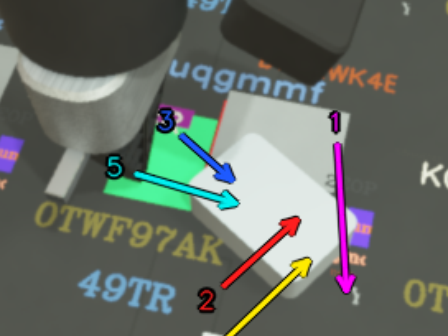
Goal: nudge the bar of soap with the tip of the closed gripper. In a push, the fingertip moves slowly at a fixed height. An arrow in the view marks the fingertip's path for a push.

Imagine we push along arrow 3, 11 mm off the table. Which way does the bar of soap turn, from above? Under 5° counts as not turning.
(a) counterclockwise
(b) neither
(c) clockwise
b
